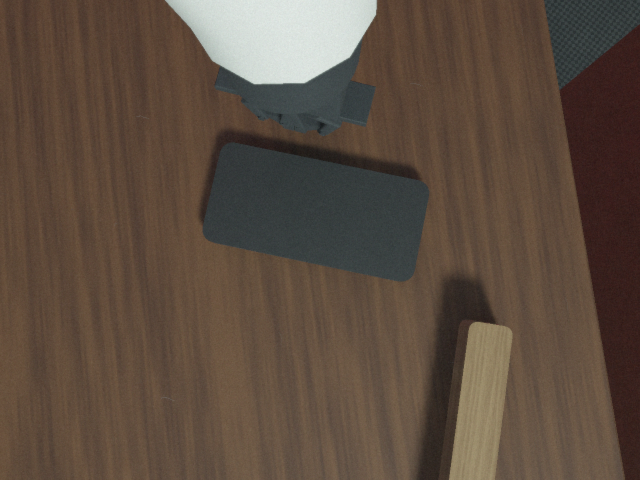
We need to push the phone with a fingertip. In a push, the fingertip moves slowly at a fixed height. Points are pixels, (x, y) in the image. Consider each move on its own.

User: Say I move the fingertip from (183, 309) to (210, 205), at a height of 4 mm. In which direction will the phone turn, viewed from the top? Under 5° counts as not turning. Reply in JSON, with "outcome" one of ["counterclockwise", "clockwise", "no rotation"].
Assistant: {"outcome": "clockwise"}

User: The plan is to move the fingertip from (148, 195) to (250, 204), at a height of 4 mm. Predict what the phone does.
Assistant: It slides along with almost no turn.

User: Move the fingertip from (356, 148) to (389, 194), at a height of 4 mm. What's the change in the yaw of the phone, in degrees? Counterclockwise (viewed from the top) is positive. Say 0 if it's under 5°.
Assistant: -18

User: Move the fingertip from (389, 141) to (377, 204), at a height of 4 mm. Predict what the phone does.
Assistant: It slides, and turns clockwise by about 20° (seen from above).

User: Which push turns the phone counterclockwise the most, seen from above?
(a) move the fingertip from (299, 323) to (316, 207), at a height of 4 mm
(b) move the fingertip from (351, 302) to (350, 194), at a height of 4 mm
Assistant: (b)

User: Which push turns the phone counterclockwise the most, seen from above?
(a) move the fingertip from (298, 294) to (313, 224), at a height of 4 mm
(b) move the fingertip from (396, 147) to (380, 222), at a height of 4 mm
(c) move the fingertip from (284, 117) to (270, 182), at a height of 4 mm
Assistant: (c)

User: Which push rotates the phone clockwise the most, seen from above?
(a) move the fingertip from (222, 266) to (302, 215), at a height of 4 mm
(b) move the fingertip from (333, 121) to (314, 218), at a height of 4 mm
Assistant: (a)

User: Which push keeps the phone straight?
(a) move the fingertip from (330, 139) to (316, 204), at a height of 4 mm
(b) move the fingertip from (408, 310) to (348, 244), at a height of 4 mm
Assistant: (a)

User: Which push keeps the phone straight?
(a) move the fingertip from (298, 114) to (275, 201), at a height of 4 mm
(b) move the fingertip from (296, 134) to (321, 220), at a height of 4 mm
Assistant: (b)
